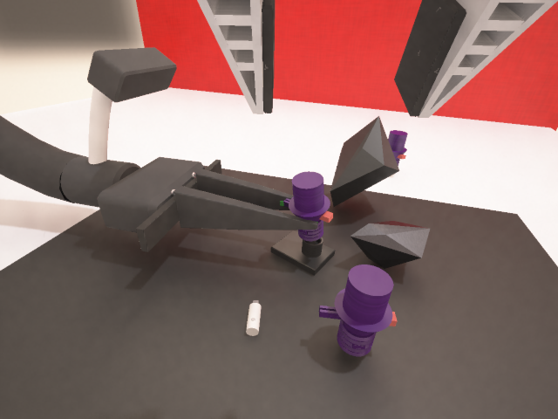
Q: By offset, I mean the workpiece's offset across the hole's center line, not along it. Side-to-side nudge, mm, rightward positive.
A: 1.6 mm
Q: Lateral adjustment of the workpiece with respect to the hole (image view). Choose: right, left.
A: Right
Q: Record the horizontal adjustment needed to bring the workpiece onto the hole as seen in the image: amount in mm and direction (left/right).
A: 1.6 mm right
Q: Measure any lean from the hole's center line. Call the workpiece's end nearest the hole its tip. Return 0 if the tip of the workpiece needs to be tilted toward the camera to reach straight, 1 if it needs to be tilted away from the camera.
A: 0
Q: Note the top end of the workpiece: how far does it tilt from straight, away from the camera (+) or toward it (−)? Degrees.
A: -9°
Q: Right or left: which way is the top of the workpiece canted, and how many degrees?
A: Left, 7 degrees
